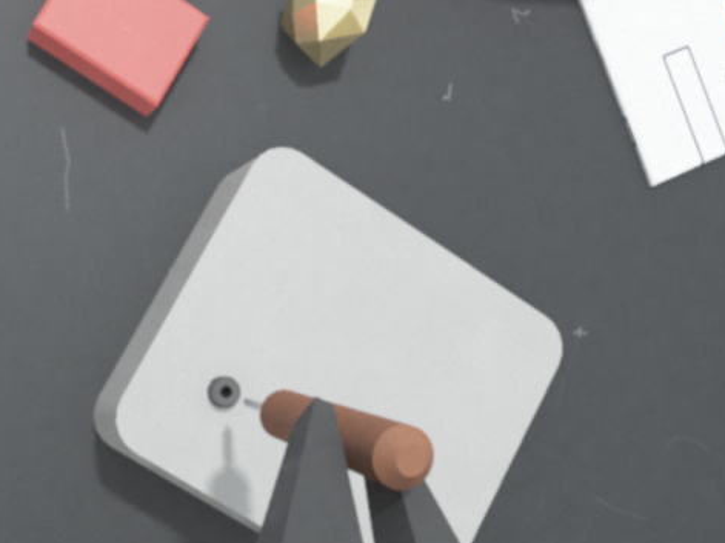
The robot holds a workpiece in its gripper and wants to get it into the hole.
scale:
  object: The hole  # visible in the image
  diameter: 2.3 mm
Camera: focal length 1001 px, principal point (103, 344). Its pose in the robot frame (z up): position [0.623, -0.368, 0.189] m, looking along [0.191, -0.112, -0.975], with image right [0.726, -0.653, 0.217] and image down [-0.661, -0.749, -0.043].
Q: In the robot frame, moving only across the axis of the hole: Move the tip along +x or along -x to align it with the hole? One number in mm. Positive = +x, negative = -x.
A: 0.6
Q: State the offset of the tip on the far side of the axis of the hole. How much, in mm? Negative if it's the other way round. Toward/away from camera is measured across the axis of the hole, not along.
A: 0.5
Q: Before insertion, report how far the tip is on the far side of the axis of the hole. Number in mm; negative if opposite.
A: 0.5
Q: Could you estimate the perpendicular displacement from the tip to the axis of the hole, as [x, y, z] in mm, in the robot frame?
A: [0.6, 1.4, 0.0]
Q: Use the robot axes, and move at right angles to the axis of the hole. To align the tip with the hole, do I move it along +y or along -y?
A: +y
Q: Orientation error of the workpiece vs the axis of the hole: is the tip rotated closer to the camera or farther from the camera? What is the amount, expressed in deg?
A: farther, 1 degree
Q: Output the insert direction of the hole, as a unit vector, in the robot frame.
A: [0.00, 0.00, -1.00]
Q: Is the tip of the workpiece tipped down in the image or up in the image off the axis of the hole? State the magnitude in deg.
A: up, 6 degrees
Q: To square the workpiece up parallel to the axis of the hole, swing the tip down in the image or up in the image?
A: down
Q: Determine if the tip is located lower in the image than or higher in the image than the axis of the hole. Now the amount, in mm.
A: lower, 1.4 mm
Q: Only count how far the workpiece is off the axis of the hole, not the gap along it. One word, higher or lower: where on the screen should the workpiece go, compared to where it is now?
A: higher
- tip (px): (243, 400)
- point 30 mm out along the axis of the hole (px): (295, 392)
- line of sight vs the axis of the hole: 20 degrees
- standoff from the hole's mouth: 7.3 mm
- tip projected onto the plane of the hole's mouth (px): (229, 399)
